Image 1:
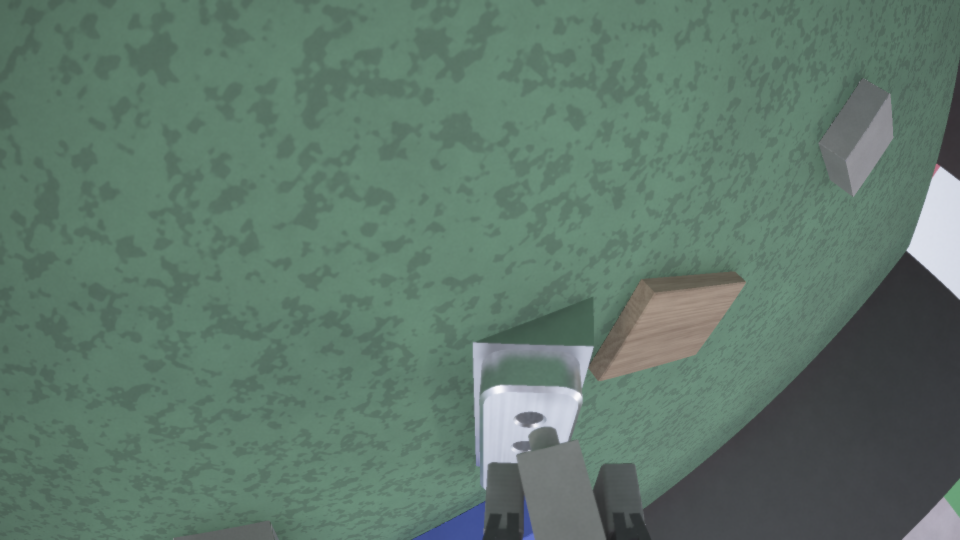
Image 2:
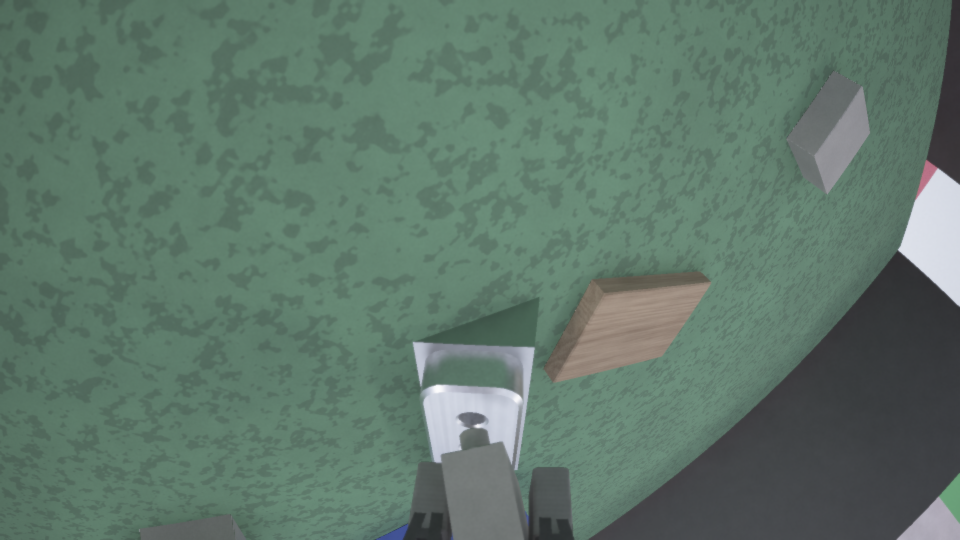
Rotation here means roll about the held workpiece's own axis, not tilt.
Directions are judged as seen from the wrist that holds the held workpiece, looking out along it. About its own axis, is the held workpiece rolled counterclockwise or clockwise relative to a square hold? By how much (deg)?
Counterclockwise, 9°
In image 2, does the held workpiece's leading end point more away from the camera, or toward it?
Away
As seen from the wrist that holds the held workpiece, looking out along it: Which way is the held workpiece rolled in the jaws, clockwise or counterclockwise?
Counterclockwise
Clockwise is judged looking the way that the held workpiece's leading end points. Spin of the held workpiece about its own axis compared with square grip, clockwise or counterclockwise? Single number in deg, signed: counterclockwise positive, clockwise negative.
9
